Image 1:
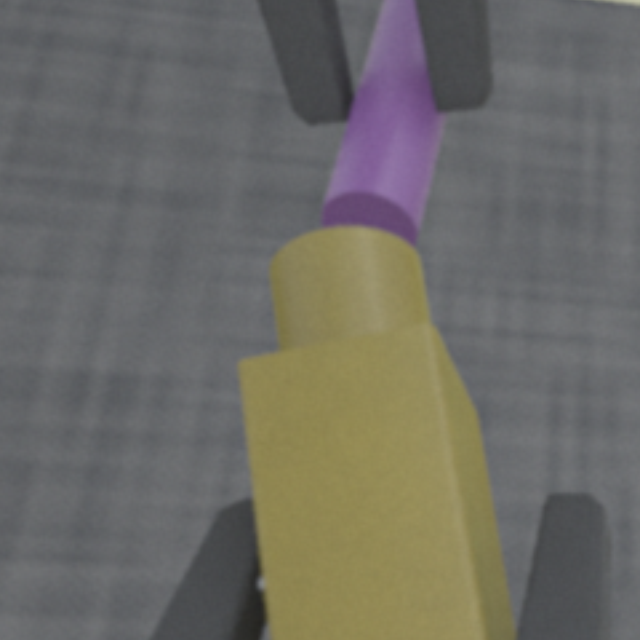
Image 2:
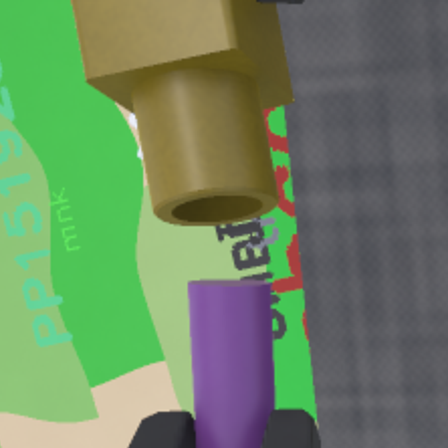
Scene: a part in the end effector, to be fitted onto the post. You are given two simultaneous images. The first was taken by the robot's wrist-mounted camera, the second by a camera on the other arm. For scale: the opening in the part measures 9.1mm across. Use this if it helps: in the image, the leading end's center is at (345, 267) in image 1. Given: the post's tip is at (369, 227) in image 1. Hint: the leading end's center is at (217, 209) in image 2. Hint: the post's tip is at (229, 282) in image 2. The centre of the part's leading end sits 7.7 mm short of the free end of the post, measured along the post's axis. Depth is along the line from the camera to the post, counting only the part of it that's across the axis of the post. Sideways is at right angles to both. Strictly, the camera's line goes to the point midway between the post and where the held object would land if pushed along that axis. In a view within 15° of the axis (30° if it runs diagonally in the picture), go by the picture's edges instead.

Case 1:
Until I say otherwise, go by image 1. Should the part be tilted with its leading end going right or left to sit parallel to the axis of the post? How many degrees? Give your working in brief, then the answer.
Leading end at (345, 267)
30 mm back along its center line: (392, 579)
If it were straight, that would be at (270, 540)
The difference has a component of 129.3 px right
At about 13.52 px/mm, that's 129.3 / 13.52 = 9.6 mm
Its back end leans asin(9.6 / 30) = 19° that way, so its leading end points left
=> Right, 19 degrees

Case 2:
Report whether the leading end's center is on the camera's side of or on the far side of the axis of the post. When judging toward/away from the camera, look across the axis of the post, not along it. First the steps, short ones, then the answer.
Image 1: leading end at (345, 267), post at (369, 227)
Image 2: leading end at (217, 209), post at (229, 282)
Let g be the gap along the axis, d the offset away from image 1's camera, and s the offset to the right in image 1
s ≈ -1.0 mm
In image 1 it looks 3.9 mm out along the axis: 0.7 g + 0.71 d = 3.9
In image 2 it looks 7.5 mm out along the axis: 1.0 g + 0.06 d + 0.06 s = 7.5
Solving: g = 7.7 mm, d = -2.1 mm
=> Camera's side

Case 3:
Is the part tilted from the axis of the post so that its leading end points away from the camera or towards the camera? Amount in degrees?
Towards, 8 degrees
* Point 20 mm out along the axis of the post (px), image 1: (325, 390)
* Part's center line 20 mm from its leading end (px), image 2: (183, 21)
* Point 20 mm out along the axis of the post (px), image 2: (220, 86)
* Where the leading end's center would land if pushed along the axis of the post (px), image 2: (221, 284)
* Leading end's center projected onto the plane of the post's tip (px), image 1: (362, 207)
